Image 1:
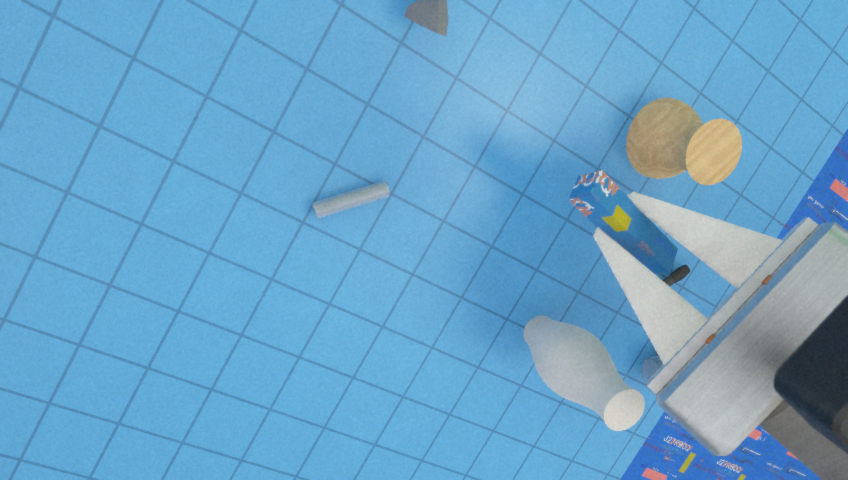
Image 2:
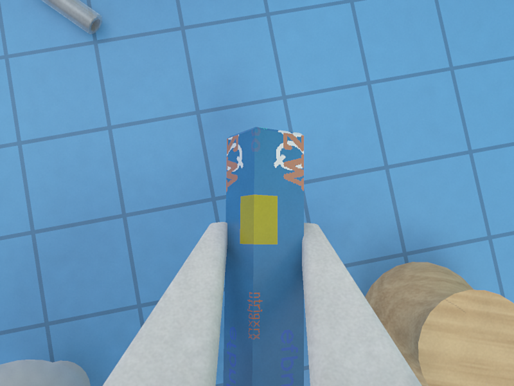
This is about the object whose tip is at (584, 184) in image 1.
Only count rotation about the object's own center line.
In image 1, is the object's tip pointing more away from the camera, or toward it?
Toward
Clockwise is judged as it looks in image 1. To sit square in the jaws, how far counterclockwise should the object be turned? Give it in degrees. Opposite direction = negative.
-32
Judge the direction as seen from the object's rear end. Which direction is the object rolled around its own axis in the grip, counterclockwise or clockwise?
Clockwise
